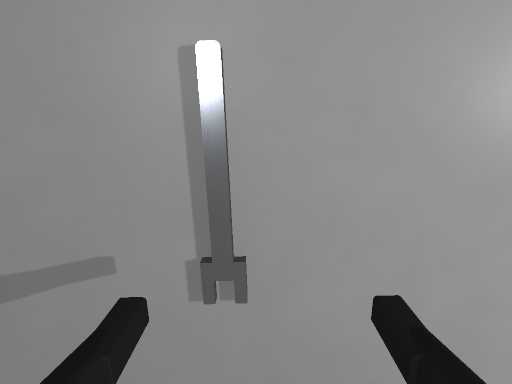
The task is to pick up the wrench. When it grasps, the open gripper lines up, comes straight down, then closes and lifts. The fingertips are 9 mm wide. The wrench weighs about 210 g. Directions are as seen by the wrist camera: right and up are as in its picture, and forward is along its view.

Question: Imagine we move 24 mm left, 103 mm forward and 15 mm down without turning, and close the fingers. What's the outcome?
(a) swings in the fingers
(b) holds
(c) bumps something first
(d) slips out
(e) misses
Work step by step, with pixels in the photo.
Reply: Open fingertips: (168, 272) and (282, 271)
Their height above the table: 4 mm
Way in: clear.
The fingers overlap it by 5 mm from their tips.
Width at the pads: 32 mm
Once gripped, the pads press on it head-on.
Weight: about 210 g
Center of mass: (219, 198), 58 mm horizontally from the middle of where it's gripped
The pads can hold that.
Answer: b

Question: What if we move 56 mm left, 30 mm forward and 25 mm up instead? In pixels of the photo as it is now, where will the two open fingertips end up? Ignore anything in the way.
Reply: (57, 233) and (231, 231)

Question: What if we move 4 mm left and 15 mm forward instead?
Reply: (151, 295) and (346, 293)

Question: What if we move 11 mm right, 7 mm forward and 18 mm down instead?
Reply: (181, 346) and (391, 345)

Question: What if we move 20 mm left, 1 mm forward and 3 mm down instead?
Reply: (98, 316) and (318, 315)

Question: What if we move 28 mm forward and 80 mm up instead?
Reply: (170, 118) and (347, 116)

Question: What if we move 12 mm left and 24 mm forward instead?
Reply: (141, 288) and (324, 286)

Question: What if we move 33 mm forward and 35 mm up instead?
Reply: (174, 212) and (344, 211)

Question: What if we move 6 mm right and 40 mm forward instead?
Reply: (188, 278) and (351, 276)
